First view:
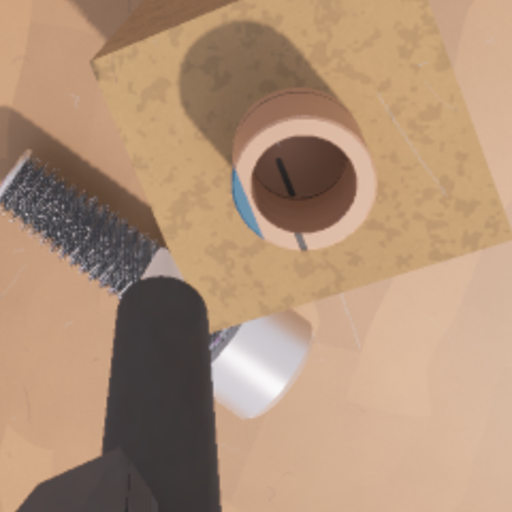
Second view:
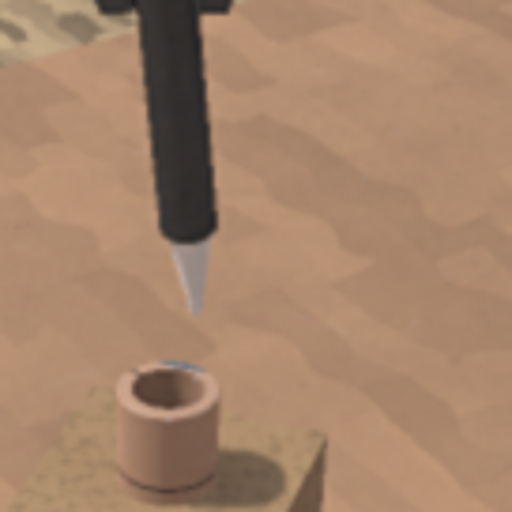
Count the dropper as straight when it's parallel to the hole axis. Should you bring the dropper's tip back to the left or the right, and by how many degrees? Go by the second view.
The left, 6°
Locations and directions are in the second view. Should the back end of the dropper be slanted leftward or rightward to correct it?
It should be slanted rightward.
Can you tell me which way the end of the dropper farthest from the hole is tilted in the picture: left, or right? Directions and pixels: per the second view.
Left
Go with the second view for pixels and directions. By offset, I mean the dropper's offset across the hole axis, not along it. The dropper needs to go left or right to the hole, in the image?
Left
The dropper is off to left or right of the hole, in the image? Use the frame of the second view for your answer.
Right
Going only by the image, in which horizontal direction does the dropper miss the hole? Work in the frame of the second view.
Rightward
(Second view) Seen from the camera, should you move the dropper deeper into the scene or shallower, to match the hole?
Shallower
